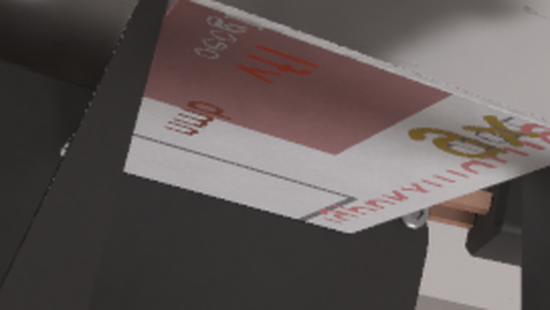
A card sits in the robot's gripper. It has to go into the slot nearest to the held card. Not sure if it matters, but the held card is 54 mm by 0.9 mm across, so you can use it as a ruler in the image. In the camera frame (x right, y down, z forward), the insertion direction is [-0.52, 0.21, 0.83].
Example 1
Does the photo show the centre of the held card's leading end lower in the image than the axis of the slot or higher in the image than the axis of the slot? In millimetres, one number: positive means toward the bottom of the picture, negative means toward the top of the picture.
-0.1

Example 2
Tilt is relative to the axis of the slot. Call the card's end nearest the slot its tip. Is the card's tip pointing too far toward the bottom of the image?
Yes

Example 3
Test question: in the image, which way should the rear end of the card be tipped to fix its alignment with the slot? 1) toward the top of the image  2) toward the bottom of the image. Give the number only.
2

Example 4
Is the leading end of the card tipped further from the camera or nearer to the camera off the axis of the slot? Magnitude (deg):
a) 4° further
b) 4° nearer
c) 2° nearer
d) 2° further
c

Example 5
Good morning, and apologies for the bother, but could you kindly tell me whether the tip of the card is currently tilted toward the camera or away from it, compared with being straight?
Toward

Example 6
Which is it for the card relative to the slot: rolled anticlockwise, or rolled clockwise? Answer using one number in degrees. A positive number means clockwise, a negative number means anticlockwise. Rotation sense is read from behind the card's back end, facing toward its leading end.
0
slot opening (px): [214, 194]
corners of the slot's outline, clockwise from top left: [68, 150], [346, 227], [344, 233], [66, 157]
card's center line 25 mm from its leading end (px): [255, 169]
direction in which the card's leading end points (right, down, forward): [-0.52, 0.26, 0.81]
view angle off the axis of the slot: 15°
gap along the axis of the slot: 0.3 mm
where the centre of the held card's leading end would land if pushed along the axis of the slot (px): [214, 194]
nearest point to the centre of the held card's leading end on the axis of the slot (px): [215, 194]
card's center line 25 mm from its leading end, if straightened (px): [254, 177]
